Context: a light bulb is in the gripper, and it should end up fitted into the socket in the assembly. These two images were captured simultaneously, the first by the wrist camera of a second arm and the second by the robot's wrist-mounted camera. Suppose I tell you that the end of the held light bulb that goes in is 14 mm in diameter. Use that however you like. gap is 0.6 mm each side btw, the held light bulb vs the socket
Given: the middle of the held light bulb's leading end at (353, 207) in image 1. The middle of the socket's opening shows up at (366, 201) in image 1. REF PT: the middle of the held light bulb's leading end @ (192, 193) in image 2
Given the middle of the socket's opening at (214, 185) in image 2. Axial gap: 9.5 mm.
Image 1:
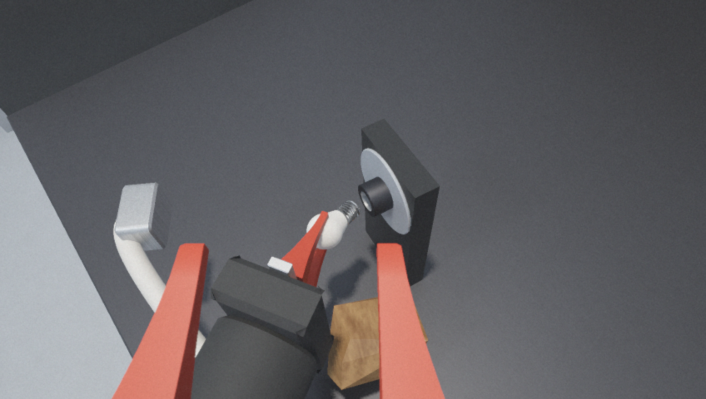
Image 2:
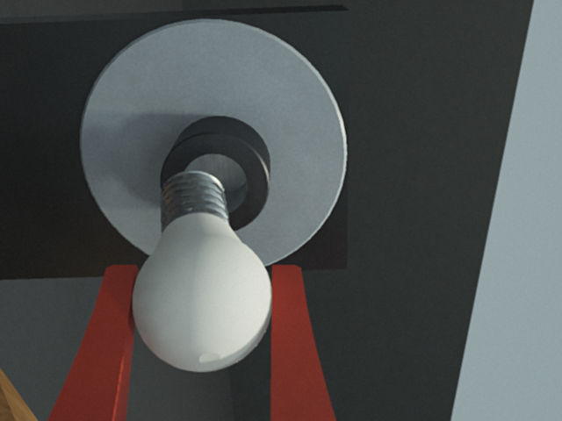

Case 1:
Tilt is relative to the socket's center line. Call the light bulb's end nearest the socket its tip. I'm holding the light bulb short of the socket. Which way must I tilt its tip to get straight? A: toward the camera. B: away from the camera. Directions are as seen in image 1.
A
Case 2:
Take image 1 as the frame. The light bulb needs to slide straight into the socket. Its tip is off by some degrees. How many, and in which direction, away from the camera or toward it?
19 degrees, away from the camera.
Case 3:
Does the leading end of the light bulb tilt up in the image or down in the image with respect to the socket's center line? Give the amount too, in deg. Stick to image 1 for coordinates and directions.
12° up
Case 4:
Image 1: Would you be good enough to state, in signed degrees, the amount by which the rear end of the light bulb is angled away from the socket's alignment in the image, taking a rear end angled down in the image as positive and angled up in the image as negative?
+12°
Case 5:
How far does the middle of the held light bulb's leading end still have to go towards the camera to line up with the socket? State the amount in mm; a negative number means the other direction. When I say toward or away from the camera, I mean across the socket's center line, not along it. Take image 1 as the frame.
4.2
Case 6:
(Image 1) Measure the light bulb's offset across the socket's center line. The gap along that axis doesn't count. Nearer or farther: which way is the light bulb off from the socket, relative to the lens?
Farther
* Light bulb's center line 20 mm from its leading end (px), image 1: (334, 223)
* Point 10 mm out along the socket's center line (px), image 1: (353, 207)
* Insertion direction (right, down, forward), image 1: [0.88, -0.42, 0.24]
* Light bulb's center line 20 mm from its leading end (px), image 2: (199, 261)
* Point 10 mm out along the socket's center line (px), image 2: (209, 201)
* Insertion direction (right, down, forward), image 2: [0.00, -0.40, 0.92]
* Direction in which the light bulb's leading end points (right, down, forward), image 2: [-0.18, -0.67, 0.72]
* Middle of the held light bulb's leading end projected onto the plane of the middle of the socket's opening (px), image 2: (198, 178)
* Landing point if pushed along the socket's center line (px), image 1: (365, 202)
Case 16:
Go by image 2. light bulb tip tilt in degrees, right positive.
-16
